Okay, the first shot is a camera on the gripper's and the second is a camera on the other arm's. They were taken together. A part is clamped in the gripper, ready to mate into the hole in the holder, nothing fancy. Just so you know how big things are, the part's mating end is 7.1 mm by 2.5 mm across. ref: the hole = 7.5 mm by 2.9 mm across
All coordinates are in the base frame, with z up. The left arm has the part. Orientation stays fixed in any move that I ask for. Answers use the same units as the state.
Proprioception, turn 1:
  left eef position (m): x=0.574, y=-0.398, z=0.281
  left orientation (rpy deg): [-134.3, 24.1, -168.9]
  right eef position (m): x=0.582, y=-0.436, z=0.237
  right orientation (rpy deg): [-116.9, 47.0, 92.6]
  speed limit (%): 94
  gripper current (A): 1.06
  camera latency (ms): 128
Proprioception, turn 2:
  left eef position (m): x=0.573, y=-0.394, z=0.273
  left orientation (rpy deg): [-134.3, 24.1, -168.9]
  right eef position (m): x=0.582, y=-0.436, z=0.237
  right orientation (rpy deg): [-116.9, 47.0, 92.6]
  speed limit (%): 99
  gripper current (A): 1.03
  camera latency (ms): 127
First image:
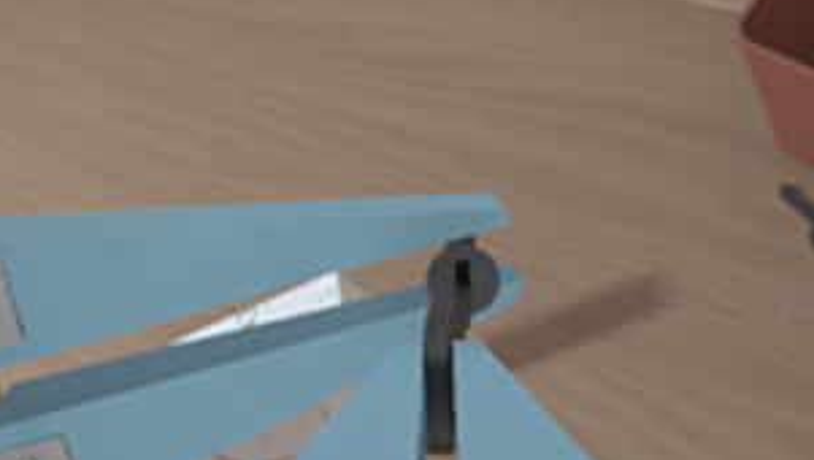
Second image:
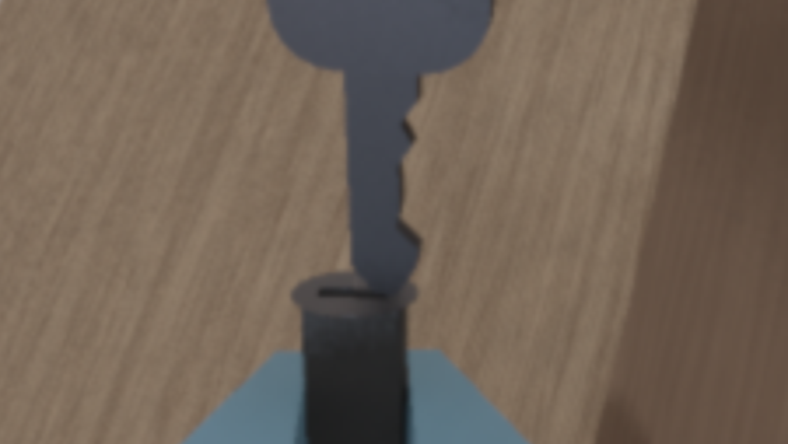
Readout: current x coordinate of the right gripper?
0.582
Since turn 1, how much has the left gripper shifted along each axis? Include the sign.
x=-0.001, y=0.004, z=-0.008
